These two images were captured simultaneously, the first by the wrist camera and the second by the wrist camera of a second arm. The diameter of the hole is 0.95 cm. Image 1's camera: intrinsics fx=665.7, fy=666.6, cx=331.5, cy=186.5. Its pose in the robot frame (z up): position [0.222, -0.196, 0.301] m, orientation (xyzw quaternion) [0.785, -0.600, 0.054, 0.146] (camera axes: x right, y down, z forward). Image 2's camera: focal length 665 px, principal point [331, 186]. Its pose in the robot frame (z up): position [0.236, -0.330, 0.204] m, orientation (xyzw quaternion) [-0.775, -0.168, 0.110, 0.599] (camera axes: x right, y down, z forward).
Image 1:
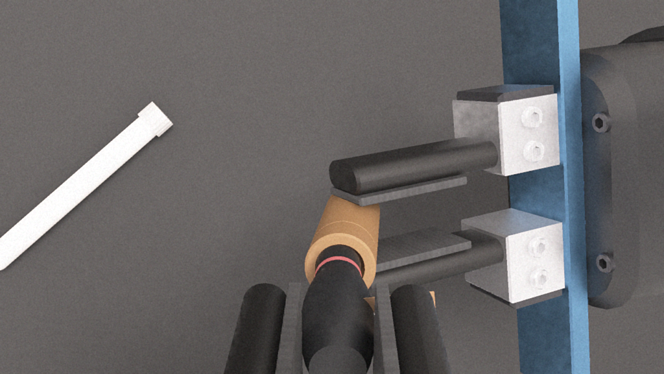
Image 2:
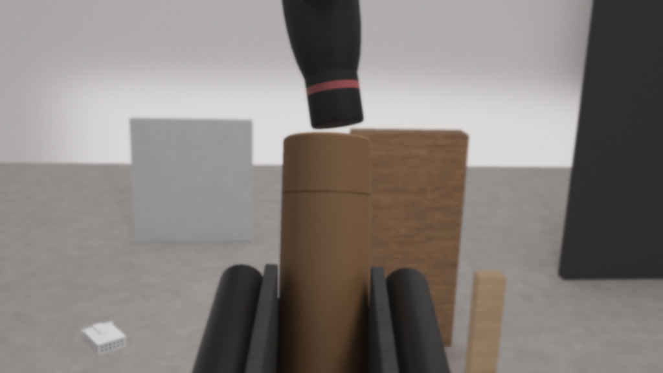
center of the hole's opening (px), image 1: [339, 268]
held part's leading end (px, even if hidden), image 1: [338, 264]
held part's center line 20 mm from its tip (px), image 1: [337, 324]
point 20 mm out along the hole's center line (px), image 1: [330, 310]
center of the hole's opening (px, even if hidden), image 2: [327, 139]
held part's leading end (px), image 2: [337, 124]
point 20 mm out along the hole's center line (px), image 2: [330, 12]
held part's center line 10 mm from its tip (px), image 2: [328, 60]
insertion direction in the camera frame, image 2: [-0.02, 1.00, -0.09]
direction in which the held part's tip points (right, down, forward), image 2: [0.14, 0.99, -0.03]
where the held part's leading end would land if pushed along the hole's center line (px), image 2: [337, 139]
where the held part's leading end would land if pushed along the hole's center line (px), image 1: [339, 260]
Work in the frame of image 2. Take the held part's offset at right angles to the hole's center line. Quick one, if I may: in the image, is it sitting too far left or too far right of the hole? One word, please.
right
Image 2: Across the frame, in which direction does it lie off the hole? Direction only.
right
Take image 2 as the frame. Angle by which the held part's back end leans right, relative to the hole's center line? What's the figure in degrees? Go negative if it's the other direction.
-9
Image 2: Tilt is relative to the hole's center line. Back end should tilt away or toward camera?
away
